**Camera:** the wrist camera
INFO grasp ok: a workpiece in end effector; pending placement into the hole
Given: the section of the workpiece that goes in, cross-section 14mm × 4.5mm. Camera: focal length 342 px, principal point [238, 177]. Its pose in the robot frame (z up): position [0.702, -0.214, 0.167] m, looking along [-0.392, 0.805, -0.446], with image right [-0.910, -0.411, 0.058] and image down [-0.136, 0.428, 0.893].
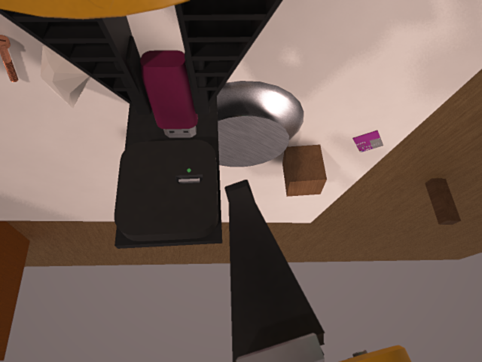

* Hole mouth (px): [189, 179]
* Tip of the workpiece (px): [180, 133]
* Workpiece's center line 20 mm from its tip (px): [173, 102]
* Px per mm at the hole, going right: 1.8
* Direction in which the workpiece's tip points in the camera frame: [0.00, 0.52, 0.86]
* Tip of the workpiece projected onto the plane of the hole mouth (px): [189, 172]
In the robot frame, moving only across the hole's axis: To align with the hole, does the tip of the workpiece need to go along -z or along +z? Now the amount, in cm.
0.41 cm +z
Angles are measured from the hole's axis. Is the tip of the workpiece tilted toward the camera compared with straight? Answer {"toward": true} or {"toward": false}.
{"toward": true}
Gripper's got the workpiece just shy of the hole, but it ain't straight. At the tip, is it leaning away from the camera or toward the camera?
Toward
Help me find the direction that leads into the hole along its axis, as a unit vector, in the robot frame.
[-0.39, 0.92, 0.00]
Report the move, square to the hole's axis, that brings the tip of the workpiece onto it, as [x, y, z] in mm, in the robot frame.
[0.4, 0.2, 4.1]
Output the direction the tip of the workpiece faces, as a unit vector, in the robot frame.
[-0.41, 0.91, 0.08]
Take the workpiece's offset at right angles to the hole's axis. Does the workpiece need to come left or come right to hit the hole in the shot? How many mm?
Left, 1.3 mm
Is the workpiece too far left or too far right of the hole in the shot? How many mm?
Right, 1.3 mm
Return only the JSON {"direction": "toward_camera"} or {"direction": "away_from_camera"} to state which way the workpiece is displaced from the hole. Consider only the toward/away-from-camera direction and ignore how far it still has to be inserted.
{"direction": "away_from_camera"}
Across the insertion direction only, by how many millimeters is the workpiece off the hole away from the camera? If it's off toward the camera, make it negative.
+4.0 mm
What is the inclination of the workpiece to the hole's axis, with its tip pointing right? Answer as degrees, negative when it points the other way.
0
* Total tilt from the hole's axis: 5 deg
